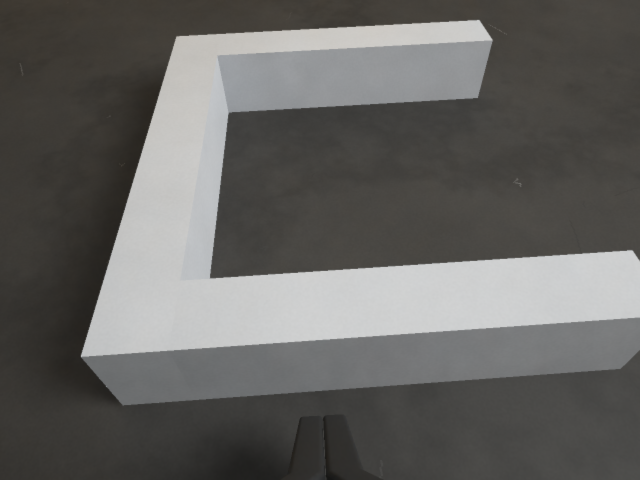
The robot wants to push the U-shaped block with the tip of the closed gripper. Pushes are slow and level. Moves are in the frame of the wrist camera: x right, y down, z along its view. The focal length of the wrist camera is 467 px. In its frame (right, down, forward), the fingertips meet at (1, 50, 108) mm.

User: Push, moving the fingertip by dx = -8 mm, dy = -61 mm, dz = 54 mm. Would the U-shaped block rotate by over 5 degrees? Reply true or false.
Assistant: false

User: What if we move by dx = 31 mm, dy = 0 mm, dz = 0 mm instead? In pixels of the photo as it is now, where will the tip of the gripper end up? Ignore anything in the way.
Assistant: (458, 457)

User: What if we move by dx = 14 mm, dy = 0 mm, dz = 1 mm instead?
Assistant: (383, 456)
